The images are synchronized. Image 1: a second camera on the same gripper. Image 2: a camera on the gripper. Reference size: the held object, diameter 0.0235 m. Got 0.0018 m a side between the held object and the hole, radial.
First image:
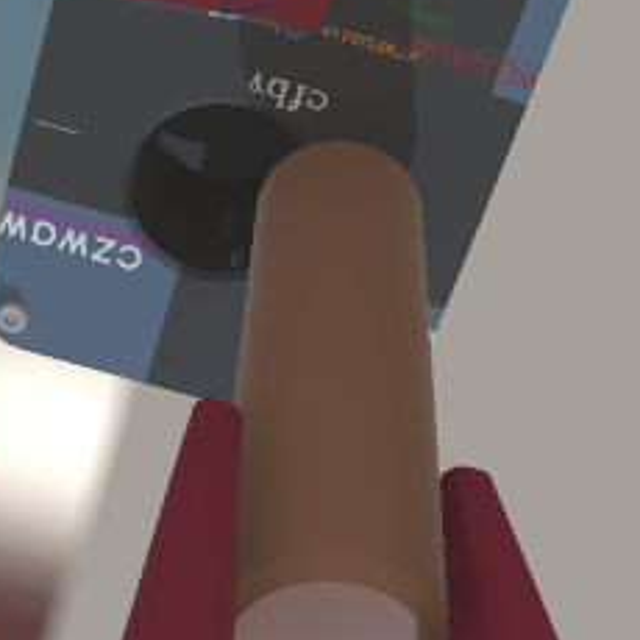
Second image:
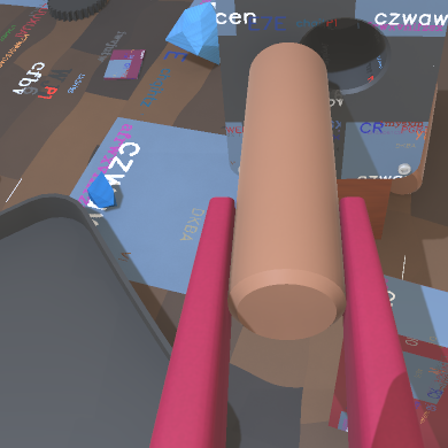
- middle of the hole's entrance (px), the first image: [220, 192]
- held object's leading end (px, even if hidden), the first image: [339, 207]
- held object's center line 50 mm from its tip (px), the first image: [334, 420]
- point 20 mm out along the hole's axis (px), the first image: [211, 253]
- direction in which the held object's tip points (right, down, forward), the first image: [0.02, -0.56, 0.82]
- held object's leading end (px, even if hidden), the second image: [288, 72]
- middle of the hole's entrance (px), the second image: [343, 57]
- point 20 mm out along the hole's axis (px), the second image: [348, 100]
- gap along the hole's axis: 2.2 mm
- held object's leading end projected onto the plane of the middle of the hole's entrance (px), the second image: [288, 68]
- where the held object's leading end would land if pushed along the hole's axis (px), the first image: [339, 200]
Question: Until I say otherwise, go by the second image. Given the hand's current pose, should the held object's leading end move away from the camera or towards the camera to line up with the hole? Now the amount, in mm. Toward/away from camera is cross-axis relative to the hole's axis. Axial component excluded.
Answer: towards, 2.7 mm
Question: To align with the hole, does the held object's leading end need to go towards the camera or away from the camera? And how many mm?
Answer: towards, 2.7 mm
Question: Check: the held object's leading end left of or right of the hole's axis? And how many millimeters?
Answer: left, 17.1 mm
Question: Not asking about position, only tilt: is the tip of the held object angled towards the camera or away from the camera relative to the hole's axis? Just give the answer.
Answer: away
